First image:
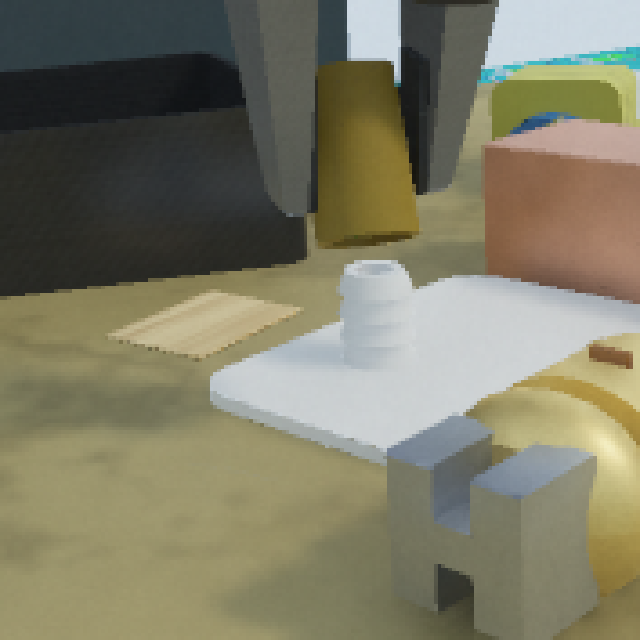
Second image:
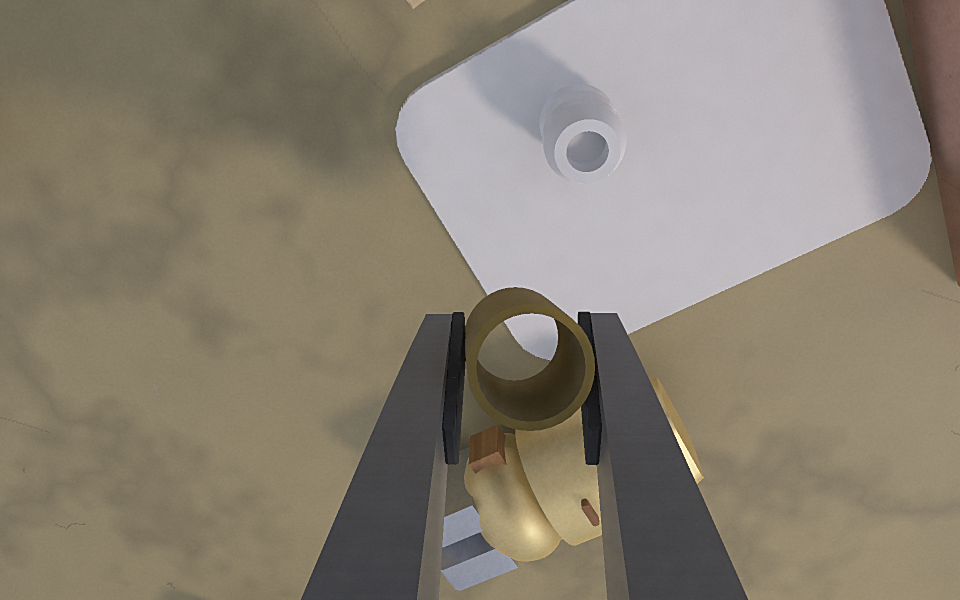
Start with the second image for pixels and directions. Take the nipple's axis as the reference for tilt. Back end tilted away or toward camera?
toward
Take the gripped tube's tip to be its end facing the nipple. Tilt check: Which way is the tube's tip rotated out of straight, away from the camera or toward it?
The tip is rotated 22° away from the camera.
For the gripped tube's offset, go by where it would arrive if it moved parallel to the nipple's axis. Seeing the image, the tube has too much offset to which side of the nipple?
The left
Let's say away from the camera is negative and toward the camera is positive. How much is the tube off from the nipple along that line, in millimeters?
-27 mm
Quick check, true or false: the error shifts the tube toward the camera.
False
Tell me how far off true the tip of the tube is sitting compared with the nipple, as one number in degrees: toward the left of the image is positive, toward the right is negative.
6°
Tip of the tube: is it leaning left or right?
Left.
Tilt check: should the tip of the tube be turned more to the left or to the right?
right
